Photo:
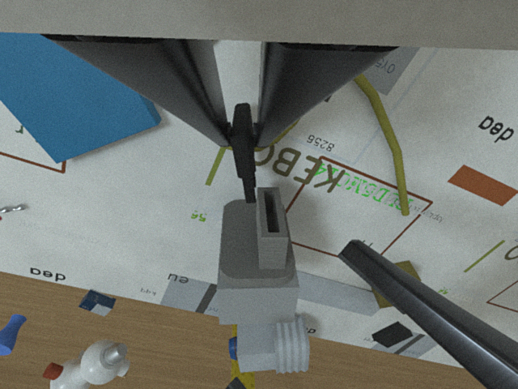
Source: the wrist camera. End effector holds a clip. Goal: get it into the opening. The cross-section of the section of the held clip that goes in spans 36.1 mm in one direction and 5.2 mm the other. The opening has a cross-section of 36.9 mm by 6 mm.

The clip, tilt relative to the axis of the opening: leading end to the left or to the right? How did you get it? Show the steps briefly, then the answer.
Leading end at [251, 184]
30 mm back along its center line: [243, 136]
If it were straight, that would be at [252, 135]
The difference has a component of 8.6 px to the left
At about 1.99 px/mm, that's 8.6 / 1.99 = 4.3 mm
Its tail end leans asin(4.3 / 30) = 8° that way, so its leading end points to the right
Final answer: right
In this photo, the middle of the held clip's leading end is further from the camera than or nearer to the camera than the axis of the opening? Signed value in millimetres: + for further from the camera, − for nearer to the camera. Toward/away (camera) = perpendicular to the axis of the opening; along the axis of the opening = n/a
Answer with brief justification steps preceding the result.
Leading end at [251, 184], opening at [271, 209]
Gap along the axis ≈ 8.7 mm
Pushed straight in, it lands at [251, 197]
Its miss has a component of 11.5 px further from the camera
Scale that way ≈ 1.07 px/mm
Offset = 11.5 / 1.07 = 10.7 mm
Final answer: +10.7
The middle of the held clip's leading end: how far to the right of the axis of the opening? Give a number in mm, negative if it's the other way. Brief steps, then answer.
Leading end at [251, 184], opening at [271, 209]
Gap along the axis ≈ 8.7 mm
Pushed straight in, it lands at [251, 197]
Its miss has a component of 20.2 px to the left
Scale that way ≈ 1.77 px/mm
Offset = 20.2 / 1.77 = 11.4 mm
Final answer: -11.4
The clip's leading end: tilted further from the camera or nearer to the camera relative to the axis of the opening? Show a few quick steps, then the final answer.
Leading end at [251, 184]
30 mm back along its center line: [243, 136]
If it were straight, that would be at [252, 135]
The difference has a component of 1.1 px nearer to the camera
At about 0.84 px/mm, that's 1.1 / 0.84 = 1.3 mm
Its tail end leans asin(1.3 / 30) = 2° that way, so its leading end points further from the camera
Final answer: further
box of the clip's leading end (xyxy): [246, 168, 256, 203]
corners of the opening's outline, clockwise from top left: [263, 190], [273, 190], [280, 232], [268, 232]
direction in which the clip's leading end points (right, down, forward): [0.11, 0.79, 0.61]
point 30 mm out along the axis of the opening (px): [274, 161]
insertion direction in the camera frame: [-0.03, 0.81, 0.58]
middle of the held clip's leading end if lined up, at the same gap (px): [271, 196]
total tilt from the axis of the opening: 9 degrees
